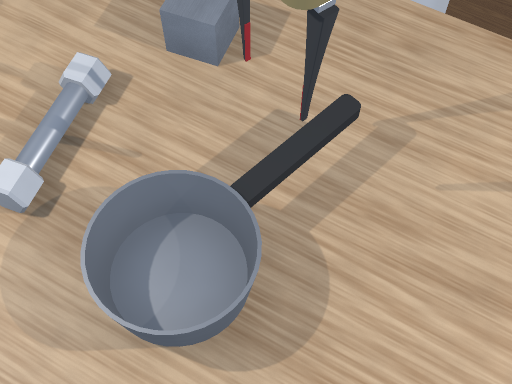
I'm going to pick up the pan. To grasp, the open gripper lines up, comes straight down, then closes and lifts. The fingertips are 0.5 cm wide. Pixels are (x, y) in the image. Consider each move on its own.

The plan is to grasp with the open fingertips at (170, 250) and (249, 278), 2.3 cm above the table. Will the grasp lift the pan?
No.

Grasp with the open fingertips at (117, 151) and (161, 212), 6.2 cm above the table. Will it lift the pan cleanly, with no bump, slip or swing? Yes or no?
No
